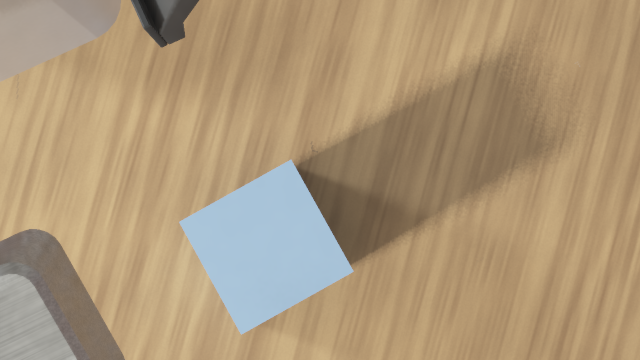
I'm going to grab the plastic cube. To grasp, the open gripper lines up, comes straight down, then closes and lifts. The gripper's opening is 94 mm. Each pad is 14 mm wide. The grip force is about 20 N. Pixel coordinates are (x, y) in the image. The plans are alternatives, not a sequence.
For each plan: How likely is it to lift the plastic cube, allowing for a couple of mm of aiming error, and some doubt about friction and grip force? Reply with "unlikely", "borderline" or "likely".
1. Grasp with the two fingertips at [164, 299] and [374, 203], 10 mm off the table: likely
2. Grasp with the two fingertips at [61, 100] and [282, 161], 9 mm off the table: unlikely
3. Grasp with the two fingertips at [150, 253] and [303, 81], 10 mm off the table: unlikely
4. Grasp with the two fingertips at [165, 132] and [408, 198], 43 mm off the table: unlikely
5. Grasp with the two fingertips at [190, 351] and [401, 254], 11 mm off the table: likely
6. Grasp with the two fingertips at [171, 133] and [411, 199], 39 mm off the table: unlikely
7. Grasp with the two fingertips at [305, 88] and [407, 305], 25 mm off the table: unlikely
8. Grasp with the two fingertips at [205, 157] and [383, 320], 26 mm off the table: likely
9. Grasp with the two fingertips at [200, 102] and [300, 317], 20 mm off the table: likely
